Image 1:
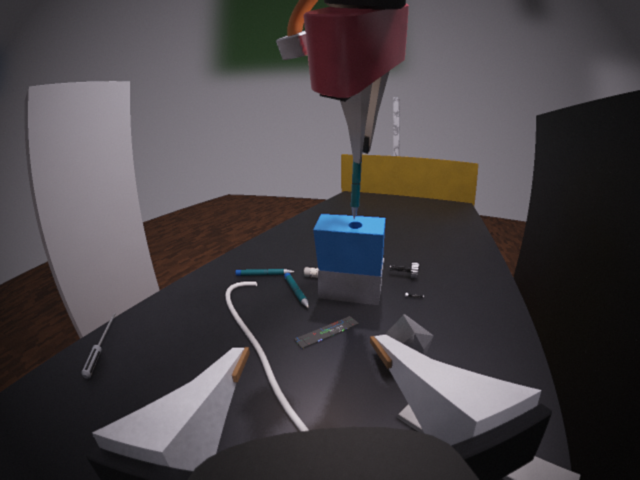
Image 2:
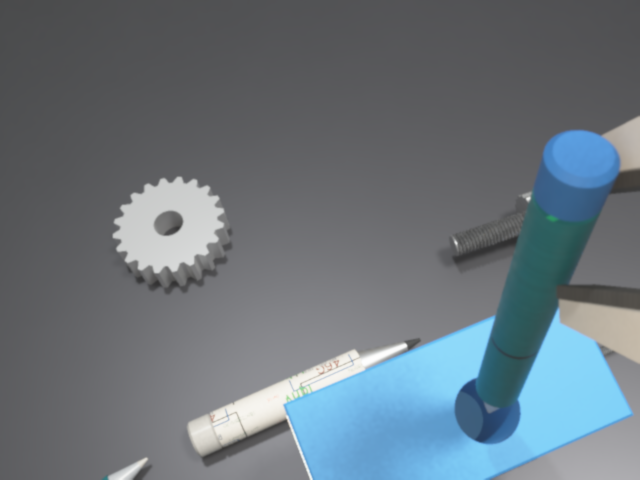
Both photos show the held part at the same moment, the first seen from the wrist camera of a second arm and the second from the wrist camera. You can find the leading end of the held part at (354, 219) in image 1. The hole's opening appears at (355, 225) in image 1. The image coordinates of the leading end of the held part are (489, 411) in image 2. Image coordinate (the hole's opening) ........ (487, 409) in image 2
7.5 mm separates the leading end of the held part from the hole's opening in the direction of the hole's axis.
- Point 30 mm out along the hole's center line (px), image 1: (354, 202)
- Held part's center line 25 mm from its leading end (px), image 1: (355, 198)
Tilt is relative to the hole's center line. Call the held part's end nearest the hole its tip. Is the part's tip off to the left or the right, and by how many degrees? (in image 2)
The right, 4.3°
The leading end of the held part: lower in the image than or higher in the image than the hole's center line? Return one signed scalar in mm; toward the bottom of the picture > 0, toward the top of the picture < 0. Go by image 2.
0.7
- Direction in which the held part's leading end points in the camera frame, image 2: [0.06, 0.55, 0.83]
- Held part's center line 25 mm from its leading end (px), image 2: (504, 369)
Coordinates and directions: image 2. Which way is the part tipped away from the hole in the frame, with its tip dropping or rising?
dropping
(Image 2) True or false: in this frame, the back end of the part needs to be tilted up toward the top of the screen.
False
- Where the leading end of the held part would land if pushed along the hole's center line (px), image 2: (482, 412)
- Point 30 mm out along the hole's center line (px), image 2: (520, 401)
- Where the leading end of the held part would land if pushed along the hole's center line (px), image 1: (354, 225)
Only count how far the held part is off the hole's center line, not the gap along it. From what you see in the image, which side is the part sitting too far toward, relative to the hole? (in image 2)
The left
